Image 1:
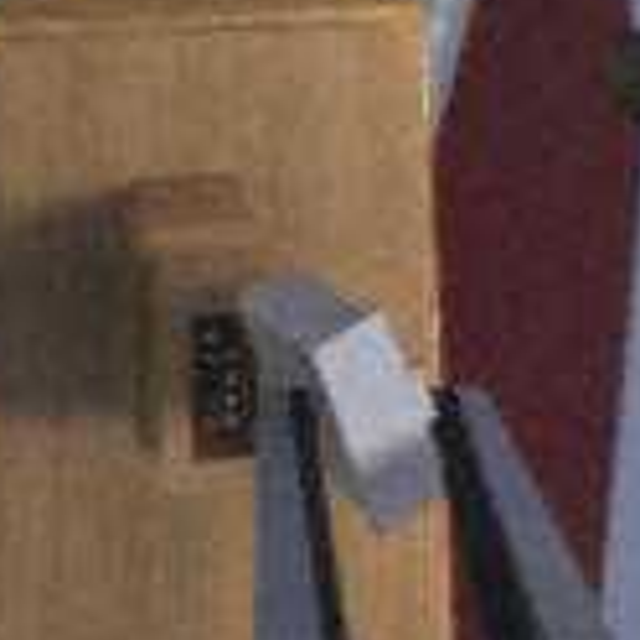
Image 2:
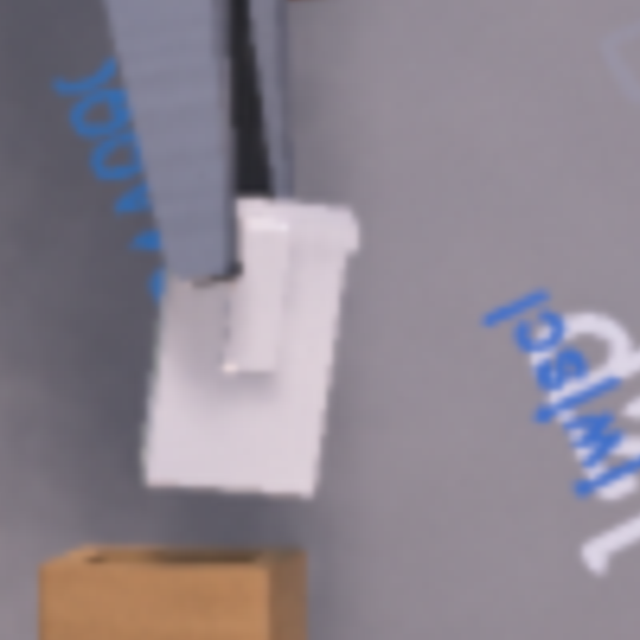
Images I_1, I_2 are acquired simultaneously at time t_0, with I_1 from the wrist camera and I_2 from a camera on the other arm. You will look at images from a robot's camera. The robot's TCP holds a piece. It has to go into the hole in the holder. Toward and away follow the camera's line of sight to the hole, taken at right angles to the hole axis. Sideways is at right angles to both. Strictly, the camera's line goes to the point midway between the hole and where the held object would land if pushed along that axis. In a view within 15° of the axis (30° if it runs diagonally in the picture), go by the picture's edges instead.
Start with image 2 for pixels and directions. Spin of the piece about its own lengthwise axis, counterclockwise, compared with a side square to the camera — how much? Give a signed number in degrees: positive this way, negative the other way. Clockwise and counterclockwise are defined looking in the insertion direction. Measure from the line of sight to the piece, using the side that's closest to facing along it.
6

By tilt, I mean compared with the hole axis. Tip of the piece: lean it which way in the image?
Right

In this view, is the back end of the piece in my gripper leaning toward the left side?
No

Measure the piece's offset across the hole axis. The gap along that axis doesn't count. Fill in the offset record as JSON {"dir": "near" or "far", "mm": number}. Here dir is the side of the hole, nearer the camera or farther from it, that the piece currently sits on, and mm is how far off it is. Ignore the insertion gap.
{"dir": "near", "mm": 6.8}

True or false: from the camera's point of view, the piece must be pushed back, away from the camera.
True

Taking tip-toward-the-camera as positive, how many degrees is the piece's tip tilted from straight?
-11 degrees

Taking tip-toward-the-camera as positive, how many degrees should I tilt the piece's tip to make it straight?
11 degrees

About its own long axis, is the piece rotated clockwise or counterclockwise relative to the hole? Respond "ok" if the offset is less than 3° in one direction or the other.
Counterclockwise

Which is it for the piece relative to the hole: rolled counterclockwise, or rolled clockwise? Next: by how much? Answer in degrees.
Counterclockwise, 20°

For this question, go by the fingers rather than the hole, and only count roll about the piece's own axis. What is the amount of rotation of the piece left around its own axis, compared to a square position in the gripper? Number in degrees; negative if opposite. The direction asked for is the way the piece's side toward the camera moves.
-23
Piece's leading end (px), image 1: (288, 351)
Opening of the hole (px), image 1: (223, 385)
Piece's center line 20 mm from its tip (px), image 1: (372, 413)
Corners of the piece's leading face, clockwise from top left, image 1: (234, 299), (290, 266), (343, 403), (286, 440)
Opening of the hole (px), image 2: (174, 557)
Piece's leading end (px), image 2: (226, 480)
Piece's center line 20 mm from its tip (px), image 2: (258, 235)
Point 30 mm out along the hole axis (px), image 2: (170, 187)
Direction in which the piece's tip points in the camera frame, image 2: [-0.17, 0.97, 0.19]
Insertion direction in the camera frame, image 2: [0.00, 1.00, 0.05]
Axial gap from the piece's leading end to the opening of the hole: 7.0 mm
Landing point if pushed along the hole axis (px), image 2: (227, 567)
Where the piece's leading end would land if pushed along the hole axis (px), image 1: (273, 319)

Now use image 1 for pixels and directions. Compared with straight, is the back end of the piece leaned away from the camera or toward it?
Toward the camera

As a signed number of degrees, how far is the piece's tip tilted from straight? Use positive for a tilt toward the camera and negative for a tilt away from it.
-6°

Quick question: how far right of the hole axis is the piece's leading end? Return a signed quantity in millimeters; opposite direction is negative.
7.3

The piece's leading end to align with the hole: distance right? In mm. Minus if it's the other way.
-7.3

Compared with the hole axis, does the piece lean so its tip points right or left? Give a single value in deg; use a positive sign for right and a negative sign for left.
-11

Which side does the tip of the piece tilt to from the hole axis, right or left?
Left
